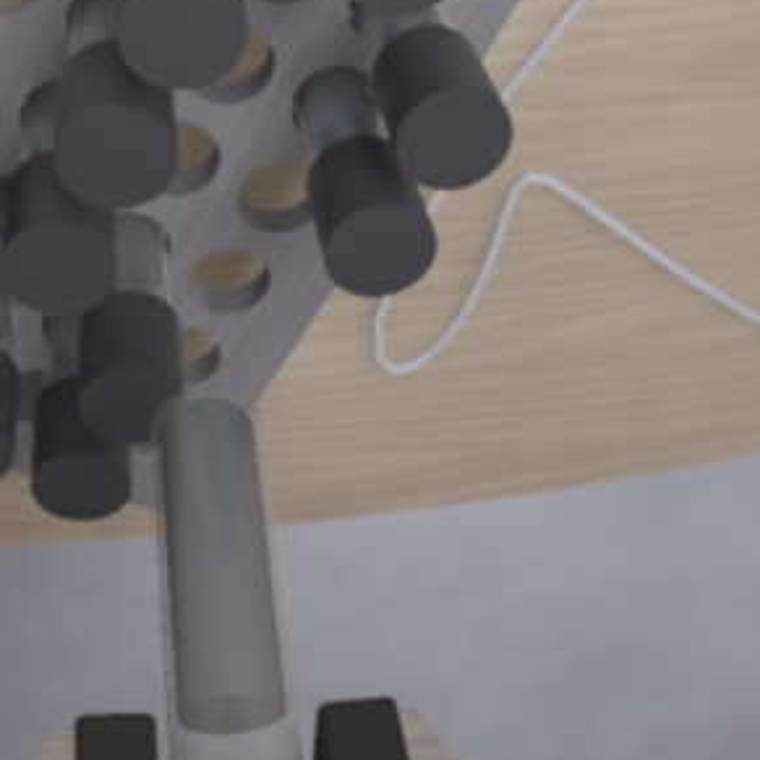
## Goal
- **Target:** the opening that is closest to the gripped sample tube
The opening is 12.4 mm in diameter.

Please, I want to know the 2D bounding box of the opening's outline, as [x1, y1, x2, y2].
[130, 120, 220, 196]
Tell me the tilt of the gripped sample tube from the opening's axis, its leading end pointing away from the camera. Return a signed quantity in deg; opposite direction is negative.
-10
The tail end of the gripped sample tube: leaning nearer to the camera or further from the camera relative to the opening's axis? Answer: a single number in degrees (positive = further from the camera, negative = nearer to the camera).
10
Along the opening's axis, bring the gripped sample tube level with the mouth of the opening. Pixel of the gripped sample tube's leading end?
(177, 135)
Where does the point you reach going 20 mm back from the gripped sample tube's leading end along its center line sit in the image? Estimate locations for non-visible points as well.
(220, 590)
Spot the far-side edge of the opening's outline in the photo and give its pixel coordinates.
(179, 196)
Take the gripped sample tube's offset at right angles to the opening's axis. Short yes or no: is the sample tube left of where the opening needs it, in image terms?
No
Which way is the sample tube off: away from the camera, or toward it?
toward
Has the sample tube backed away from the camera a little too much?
No
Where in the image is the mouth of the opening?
(175, 159)
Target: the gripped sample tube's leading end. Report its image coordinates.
(205, 416)
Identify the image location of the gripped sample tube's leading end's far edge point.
(207, 444)
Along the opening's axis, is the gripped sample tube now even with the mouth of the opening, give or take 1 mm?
No
